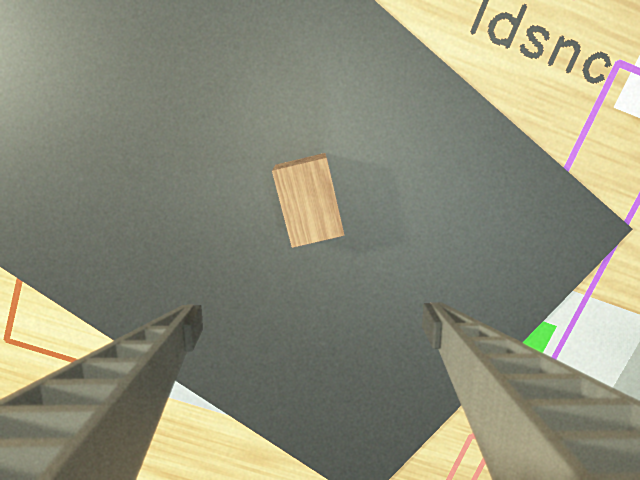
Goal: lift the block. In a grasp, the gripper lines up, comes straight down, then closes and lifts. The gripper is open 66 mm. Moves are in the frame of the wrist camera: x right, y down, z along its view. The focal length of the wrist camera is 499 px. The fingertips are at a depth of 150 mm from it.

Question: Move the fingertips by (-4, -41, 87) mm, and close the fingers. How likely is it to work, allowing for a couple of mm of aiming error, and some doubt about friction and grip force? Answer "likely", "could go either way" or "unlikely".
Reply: could go either way

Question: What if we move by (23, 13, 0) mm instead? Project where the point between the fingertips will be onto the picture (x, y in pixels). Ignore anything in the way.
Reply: (389, 360)
